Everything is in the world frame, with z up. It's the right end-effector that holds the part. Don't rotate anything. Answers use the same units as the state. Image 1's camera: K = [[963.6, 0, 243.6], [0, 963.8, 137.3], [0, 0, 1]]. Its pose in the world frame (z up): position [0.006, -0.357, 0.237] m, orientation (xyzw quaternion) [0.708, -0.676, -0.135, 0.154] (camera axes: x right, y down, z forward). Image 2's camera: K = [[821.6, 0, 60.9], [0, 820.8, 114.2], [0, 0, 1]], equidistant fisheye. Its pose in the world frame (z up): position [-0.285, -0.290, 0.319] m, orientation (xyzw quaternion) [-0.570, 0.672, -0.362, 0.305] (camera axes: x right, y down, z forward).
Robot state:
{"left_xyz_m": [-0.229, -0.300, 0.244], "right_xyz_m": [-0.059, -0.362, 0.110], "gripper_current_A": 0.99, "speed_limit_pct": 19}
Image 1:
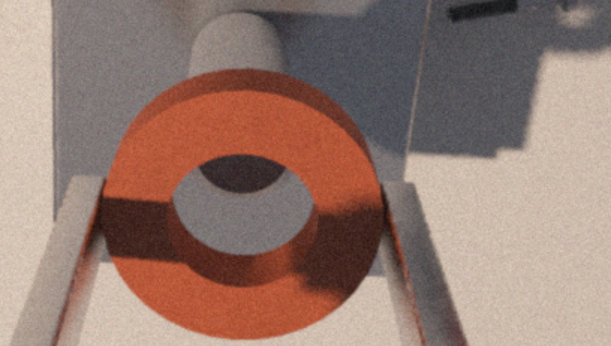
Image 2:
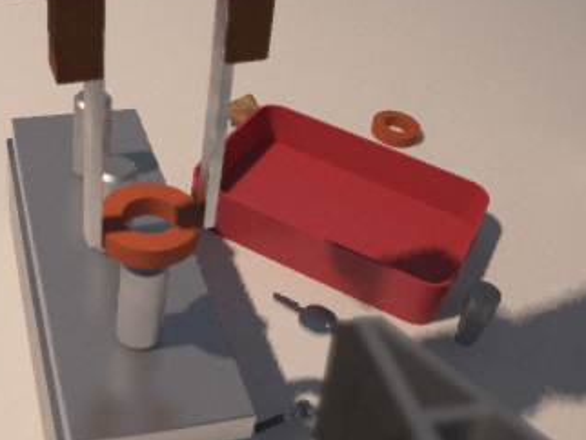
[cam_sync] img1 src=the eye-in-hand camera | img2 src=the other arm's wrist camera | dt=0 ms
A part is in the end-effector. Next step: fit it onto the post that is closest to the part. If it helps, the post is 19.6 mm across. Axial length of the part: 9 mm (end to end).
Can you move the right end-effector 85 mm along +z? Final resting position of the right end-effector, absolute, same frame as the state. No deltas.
[-0.059, -0.362, 0.195]
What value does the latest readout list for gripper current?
0.99 A
